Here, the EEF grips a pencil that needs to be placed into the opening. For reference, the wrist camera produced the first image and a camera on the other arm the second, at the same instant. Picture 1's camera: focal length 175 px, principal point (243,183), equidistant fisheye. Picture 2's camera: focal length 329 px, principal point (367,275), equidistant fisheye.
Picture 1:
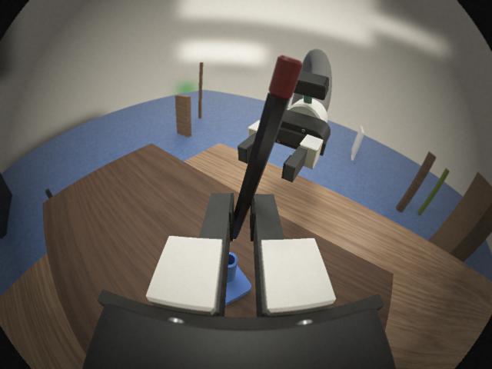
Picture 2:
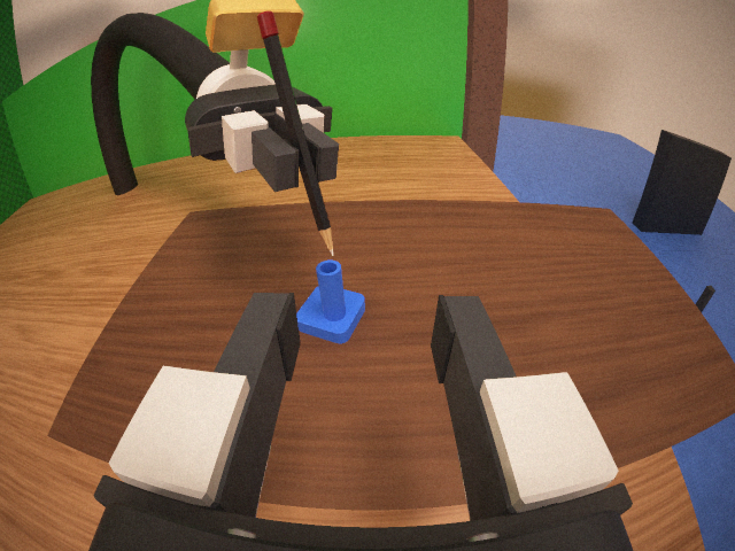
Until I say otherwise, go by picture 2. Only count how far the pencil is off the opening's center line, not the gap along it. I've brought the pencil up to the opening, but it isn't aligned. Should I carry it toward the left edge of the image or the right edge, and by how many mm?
The left edge, 4 mm

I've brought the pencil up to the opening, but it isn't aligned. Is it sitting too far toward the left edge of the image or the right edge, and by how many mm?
The right edge, 4 mm

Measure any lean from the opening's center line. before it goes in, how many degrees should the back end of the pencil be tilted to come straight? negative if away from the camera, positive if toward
+7°

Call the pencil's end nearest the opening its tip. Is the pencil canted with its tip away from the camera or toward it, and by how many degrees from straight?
Tip toward the camera, 7°

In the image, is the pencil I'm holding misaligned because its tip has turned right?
Yes

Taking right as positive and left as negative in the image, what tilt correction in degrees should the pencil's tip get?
-9°

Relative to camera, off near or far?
Near
